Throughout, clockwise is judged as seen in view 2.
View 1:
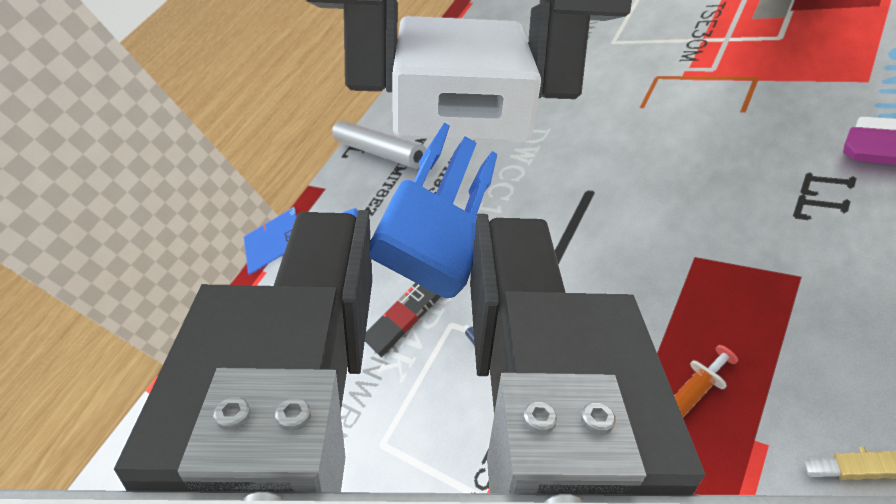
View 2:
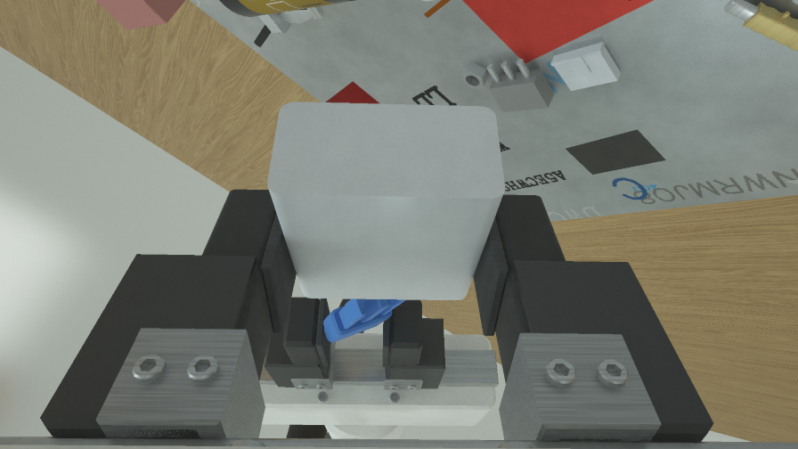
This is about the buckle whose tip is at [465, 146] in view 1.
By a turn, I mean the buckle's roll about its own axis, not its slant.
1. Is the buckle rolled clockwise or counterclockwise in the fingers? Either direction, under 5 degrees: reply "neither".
Counterclockwise
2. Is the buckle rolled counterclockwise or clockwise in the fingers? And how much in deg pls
23 degrees counterclockwise
